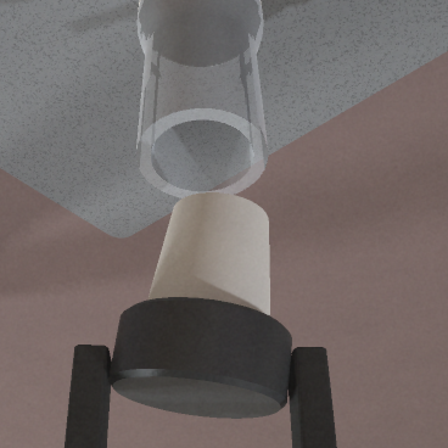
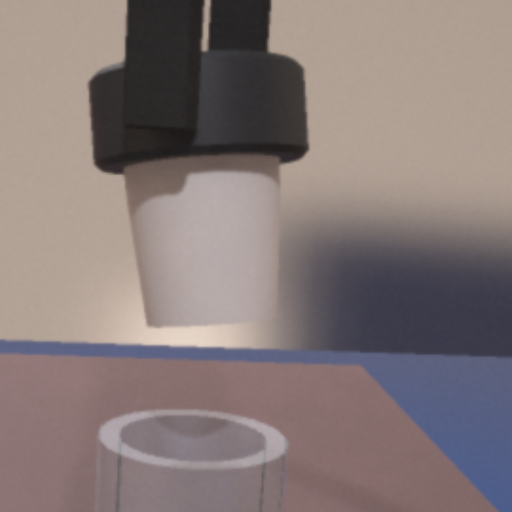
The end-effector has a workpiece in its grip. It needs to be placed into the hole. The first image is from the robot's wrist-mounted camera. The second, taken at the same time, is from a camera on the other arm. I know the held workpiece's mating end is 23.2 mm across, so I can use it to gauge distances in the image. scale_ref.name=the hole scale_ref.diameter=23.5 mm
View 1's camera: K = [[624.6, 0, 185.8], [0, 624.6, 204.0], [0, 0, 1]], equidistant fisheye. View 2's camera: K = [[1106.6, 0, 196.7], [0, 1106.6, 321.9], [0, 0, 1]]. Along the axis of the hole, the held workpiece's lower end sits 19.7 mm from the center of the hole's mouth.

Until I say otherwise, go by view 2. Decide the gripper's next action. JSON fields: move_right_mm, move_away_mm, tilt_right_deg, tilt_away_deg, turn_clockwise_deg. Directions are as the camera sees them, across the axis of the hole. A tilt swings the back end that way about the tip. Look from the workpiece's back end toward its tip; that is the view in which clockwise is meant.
{"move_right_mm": -1.8, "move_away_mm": 4.1, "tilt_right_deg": 7, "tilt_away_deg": -10, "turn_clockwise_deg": 0}
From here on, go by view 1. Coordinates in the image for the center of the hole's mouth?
(202,157)
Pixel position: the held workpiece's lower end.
(220,218)
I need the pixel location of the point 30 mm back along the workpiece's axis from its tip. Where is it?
(201,359)
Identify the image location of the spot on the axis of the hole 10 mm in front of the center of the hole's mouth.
(202,191)
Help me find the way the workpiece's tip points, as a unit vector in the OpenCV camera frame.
[0.14, -0.86, 0.50]
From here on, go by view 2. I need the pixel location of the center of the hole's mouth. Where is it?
(193,436)
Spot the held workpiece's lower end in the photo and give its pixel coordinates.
(211,322)
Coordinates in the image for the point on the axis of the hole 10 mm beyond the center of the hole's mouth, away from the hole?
(196,376)
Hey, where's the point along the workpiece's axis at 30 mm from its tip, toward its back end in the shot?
(199,123)
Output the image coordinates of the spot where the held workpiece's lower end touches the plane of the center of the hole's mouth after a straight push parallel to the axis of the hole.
(204,445)
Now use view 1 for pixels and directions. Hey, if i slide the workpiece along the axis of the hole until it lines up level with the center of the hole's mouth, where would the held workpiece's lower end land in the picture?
(218,149)
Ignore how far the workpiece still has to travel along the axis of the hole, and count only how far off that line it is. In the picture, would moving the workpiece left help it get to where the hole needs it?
Yes
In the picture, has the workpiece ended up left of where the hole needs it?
No
